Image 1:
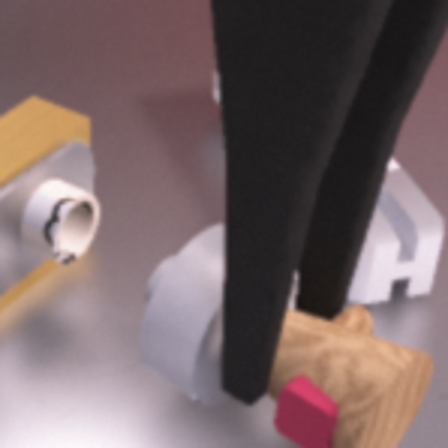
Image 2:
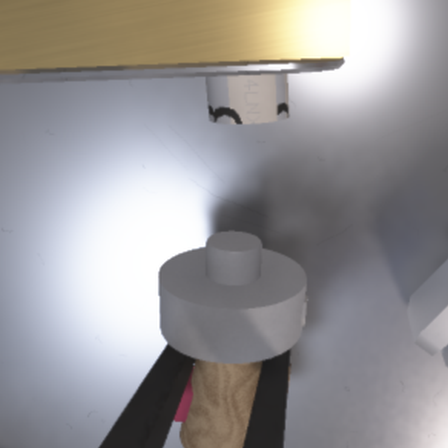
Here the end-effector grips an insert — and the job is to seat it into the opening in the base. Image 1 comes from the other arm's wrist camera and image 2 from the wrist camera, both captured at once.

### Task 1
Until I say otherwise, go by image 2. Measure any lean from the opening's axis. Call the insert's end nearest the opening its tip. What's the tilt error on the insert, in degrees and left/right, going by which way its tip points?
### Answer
6° right

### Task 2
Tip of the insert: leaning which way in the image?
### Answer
Right

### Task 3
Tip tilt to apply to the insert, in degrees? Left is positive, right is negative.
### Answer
+6°

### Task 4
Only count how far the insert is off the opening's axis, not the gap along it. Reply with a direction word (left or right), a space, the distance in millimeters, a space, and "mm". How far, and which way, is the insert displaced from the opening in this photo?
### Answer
left 5.5 mm

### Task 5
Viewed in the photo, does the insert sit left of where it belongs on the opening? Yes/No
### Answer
Yes

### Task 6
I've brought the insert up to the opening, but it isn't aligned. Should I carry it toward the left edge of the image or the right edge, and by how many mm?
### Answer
The right edge, 5.5 mm

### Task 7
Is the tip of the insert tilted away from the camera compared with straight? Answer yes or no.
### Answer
no

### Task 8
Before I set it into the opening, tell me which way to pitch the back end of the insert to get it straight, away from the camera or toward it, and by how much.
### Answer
Toward the camera by 2°
